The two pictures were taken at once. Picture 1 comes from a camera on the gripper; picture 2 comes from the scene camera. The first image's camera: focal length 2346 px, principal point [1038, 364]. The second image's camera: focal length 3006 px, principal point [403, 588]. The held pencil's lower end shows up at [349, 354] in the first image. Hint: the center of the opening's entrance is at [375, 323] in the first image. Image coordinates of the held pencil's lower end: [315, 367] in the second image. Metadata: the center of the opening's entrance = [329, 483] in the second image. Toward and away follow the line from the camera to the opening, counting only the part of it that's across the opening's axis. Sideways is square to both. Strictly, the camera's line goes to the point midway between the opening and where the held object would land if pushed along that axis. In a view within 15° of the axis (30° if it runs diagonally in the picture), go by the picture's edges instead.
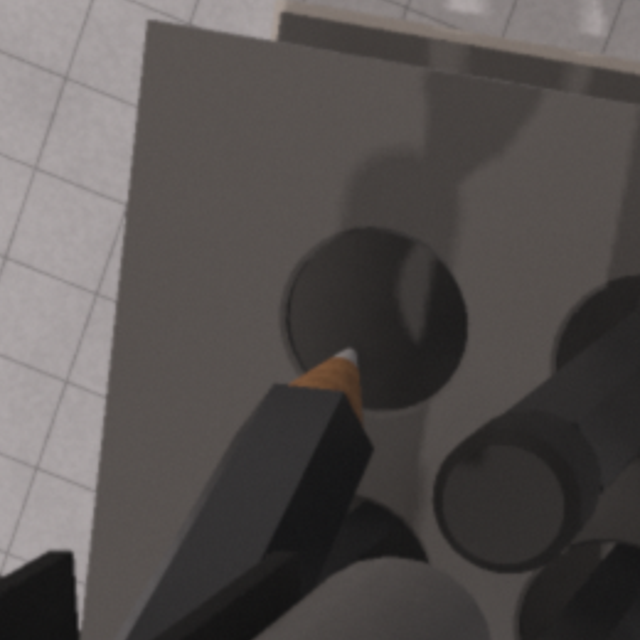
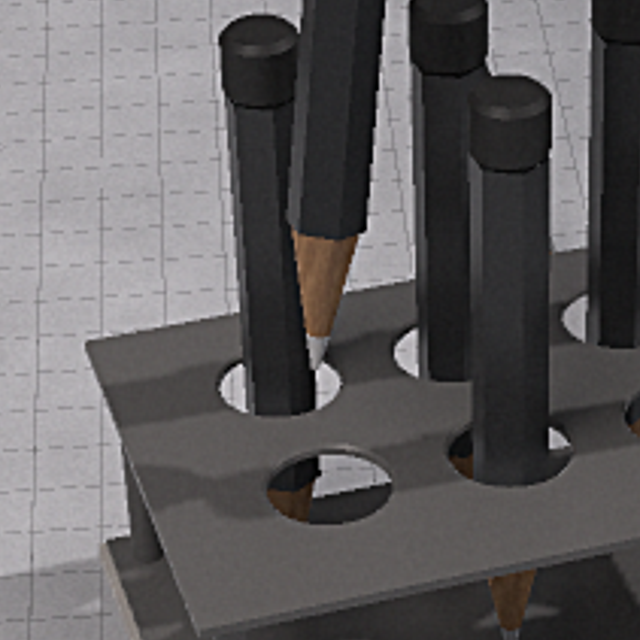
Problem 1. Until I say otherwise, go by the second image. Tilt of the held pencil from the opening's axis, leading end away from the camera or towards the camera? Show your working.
If it were straight, the held pencil would be seen about 55° from end-on
It's seen about 66° from end-on
Its rear end leans 66 - 55 = 11° away from the camera, so its leading end points towards the camera
Final answer: Towards
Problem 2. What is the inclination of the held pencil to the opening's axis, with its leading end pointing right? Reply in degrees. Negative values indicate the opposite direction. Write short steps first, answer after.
Leading end at [315, 367]
50 mm back along its center line: [343, 10]
If it were straight, that would be at [298, 39]
The difference has a component of 46.4 px right
At about 7.93 px/mm, that's 46.4 / 7.93 = 5.9 mm
Its rear end leans asin(5.9 / 50) = 7° that way, so its leading end points left
Final answer: -7
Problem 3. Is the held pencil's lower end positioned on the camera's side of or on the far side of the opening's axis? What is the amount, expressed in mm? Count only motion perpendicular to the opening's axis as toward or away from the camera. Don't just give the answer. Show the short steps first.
The second image: leading end at [315, 367], opening at [329, 483]
The first image: leading end at [349, 354], opening at [375, 323]
Let g be the gap along the axis, d the offset away from the second image's camera, and s the offset to the right in the second image
s ≈ -1.1 mm
In the second image it looks 15.8 mm out along the axis: 0.8 g + 0.6 d = 15.8
In the first image it looks 3.2 mm out along the axis: 0.32 g - 0.6 d + 0.73 s = 3.2
Solving: g = 17.7 mm, d = 2.8 mm
Final answer: 2.8 mm to the far side
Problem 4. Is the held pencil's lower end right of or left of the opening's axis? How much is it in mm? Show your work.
Leading end at [315, 367], opening at [329, 483]
Gap along the axis ≈ 17.7 mm
Pushed straight in, it lands at [320, 472]
Its miss has a component of 8.1 px left
Scale that way ≈ 7.21 px/mm
Offset = 8.1 / 7.21 = 1.1 mm
Final answer: 1.1 mm left
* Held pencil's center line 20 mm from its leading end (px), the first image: [307, 438]
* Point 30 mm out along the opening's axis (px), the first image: [269, 377]
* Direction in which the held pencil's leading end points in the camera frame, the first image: [-0.10, -0.34, 0.93]
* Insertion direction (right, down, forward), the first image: [0.02, -0.17, 0.99]
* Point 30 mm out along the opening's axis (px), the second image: [320, 302]
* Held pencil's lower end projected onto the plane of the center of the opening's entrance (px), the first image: [406, 324]
